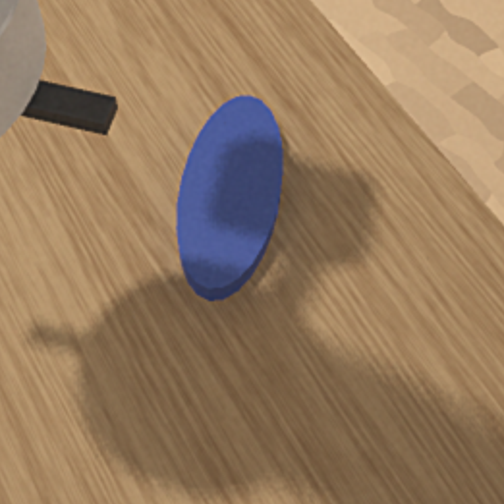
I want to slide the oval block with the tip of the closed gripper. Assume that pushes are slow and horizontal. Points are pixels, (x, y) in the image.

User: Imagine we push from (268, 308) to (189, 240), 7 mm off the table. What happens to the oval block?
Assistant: It slides, and turns clockwise by about 30° (seen from above).
